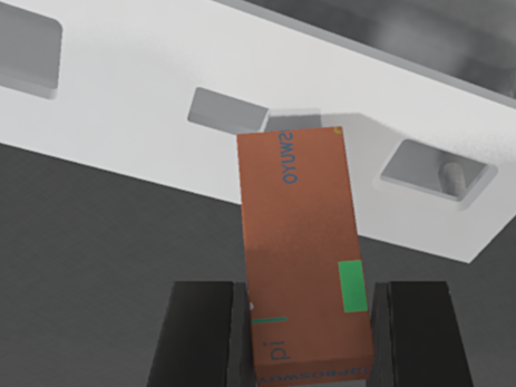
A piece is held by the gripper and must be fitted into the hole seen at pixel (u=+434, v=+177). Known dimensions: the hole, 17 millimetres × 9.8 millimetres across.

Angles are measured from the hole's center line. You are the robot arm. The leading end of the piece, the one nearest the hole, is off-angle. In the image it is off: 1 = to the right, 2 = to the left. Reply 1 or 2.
2

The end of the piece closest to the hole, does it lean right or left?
It leans left.

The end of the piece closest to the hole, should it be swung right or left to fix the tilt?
It should be swung right.

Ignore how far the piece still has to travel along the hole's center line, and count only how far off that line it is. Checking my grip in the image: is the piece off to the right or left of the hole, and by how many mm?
Left, 23.1 mm

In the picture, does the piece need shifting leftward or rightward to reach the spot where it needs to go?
It needs shifting rightward.

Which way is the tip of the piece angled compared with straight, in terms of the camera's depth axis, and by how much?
Toward the camera, 8°

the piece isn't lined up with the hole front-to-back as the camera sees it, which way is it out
forward, toward the camera

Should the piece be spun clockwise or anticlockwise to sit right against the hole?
clockwise

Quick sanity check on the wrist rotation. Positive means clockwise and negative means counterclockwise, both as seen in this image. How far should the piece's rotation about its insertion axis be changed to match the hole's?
22°

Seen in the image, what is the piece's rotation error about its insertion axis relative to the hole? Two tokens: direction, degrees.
anticlockwise 22
